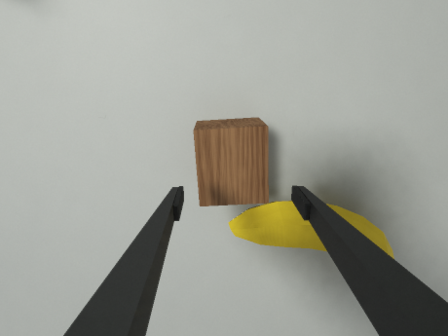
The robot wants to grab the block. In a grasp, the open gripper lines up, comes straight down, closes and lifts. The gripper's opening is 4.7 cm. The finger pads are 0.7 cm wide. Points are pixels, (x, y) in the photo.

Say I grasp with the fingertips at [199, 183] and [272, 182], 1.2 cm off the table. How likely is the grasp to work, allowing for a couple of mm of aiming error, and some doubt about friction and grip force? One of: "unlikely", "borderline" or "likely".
borderline
